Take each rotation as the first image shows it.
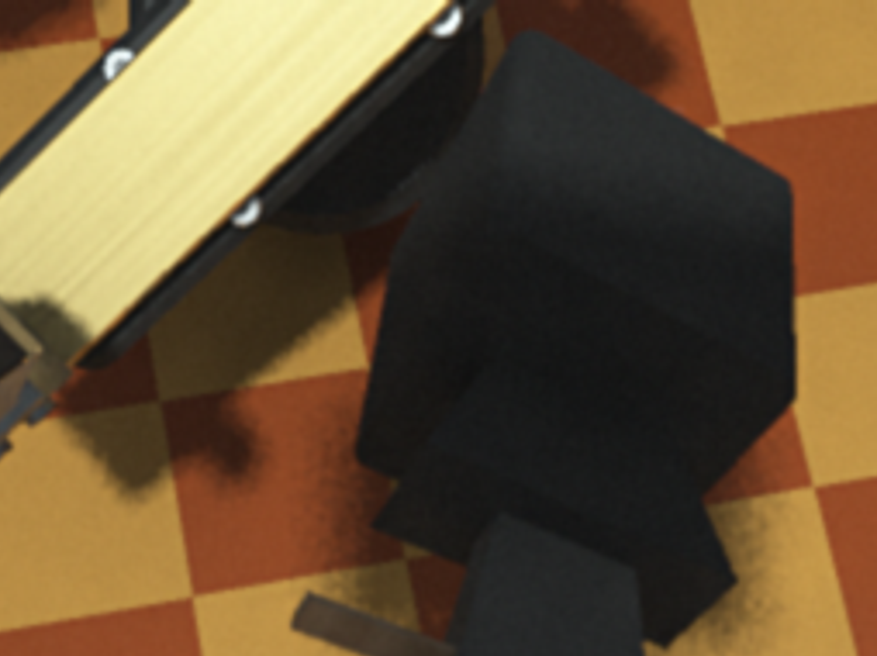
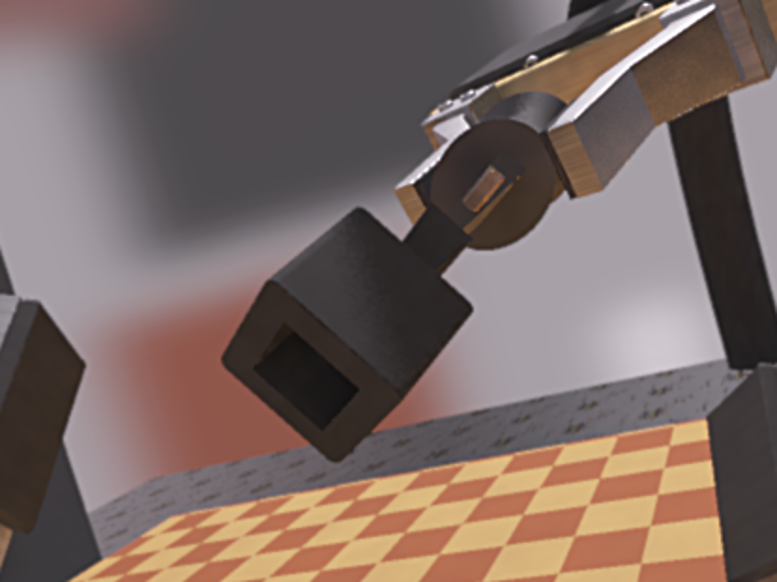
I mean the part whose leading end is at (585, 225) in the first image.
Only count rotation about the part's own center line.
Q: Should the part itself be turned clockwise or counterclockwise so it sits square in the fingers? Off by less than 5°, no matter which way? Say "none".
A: counterclockwise
